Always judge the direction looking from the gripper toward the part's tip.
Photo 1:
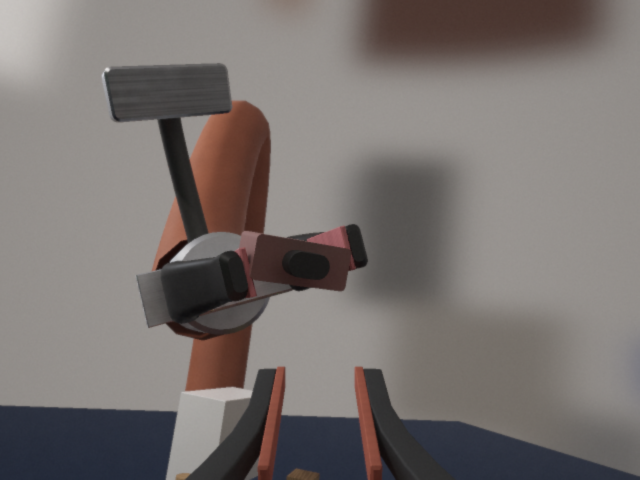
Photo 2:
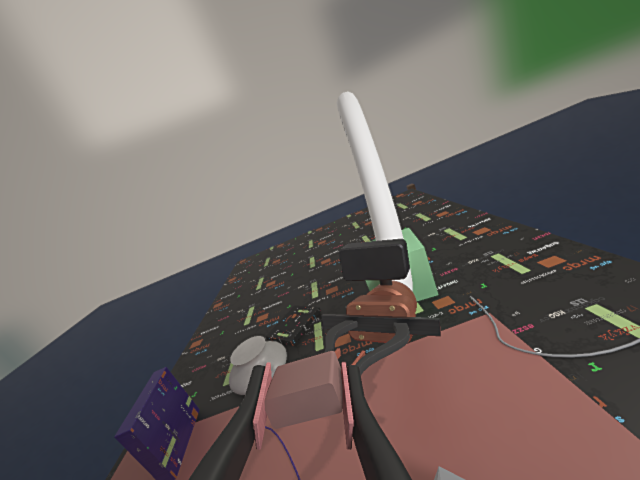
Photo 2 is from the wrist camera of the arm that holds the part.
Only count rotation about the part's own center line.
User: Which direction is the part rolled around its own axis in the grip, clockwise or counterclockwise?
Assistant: Counterclockwise
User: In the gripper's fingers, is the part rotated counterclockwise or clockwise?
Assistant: Counterclockwise
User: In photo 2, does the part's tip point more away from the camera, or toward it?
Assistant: Away
